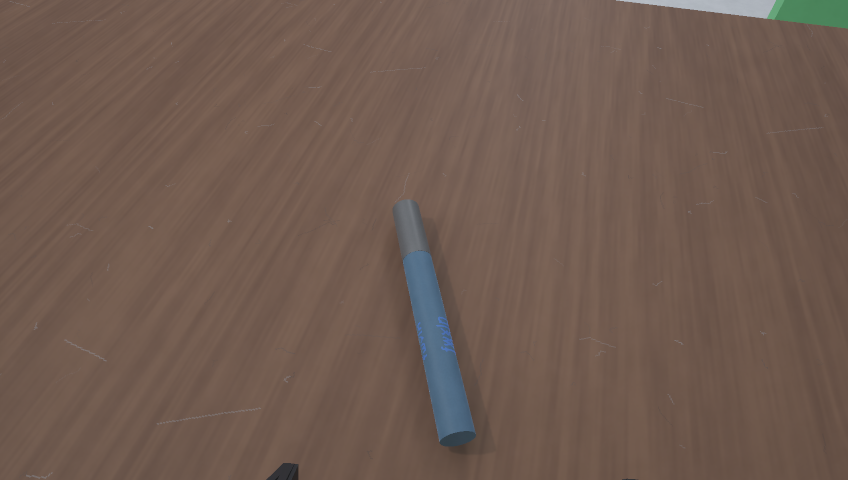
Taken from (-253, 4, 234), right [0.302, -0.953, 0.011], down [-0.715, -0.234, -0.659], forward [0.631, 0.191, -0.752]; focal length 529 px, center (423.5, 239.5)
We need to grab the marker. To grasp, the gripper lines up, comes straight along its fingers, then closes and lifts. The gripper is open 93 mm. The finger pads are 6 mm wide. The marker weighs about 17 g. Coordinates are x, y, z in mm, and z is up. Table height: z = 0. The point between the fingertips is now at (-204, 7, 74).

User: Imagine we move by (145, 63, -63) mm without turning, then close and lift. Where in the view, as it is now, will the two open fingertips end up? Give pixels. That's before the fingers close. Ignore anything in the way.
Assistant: (331, 223) and (493, 229)

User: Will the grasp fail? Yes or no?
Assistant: No
